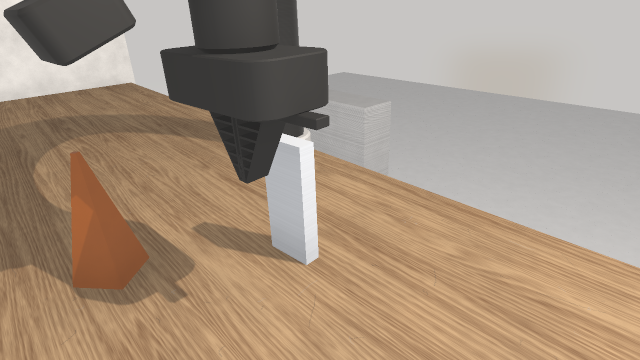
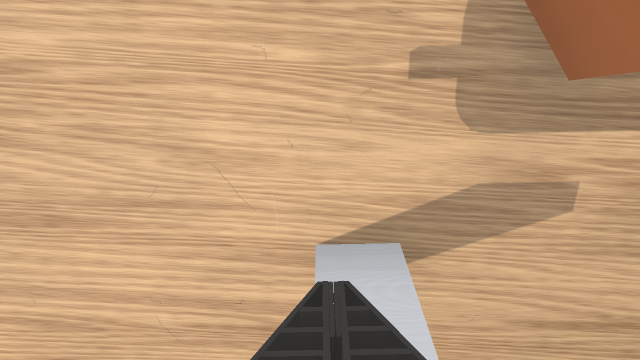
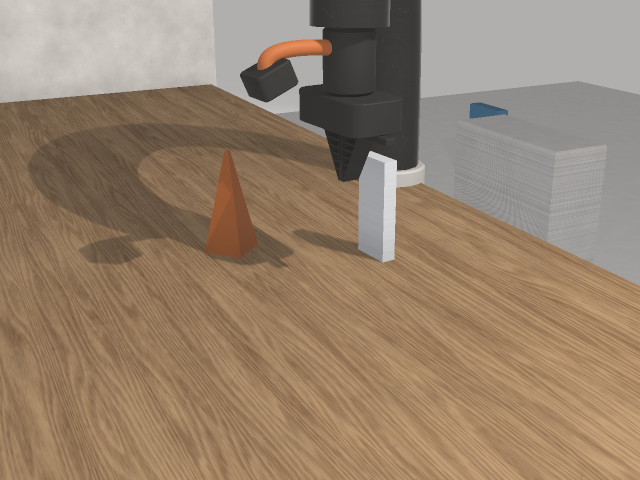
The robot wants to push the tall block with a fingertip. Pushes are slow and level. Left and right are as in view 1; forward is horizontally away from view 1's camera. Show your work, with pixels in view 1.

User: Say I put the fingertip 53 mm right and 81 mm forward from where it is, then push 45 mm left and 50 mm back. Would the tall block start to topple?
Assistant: Center of mass: (290, 199)
Path: (329, 136) to (271, 159)
The push is 92 mm up, and the edge of the base is 7 mm past the center of mass.
Tipping takes table friction over about 0.1, and most tables have more.
Answer: Yes
